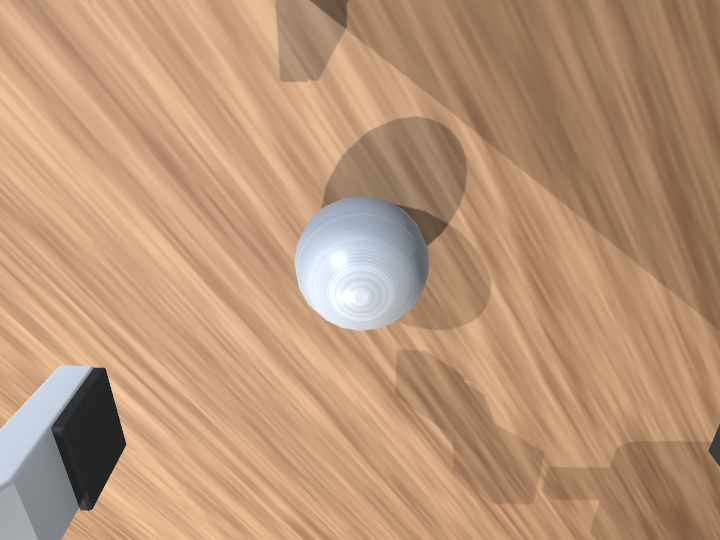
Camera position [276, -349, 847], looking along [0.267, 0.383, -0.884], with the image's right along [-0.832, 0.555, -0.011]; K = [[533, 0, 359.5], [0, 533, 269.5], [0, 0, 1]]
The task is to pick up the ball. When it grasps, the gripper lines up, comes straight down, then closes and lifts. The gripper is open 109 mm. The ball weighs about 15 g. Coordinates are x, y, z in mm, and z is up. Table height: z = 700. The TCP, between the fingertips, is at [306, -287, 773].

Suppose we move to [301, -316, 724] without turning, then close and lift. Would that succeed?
No

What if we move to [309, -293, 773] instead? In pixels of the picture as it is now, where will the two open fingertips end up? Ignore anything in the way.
[78, 393] and [690, 399]
